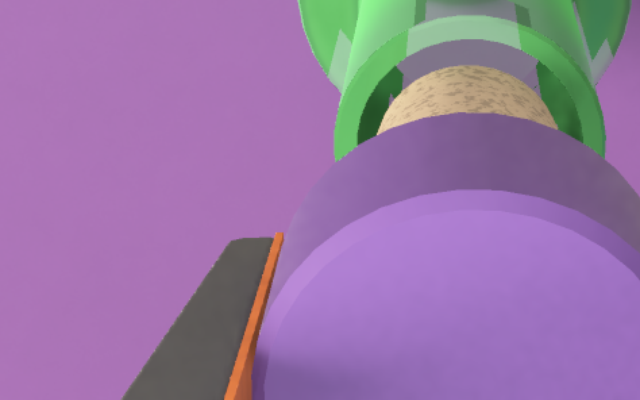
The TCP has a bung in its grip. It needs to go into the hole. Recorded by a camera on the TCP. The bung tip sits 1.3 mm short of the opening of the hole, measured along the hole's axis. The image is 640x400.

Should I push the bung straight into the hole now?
Yes. It's lined up and straight, so slide it straight in.

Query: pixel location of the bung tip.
[467, 152]

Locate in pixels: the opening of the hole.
[469, 146]

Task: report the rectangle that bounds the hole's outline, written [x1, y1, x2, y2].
[357, 39, 582, 249]

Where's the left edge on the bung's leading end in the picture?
[376, 155]

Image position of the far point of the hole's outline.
[472, 250]

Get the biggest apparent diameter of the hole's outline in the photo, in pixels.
226

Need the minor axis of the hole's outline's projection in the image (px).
209

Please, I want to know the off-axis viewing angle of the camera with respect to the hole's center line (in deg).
22.3

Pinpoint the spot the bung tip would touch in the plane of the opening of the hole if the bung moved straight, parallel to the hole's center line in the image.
[467, 147]
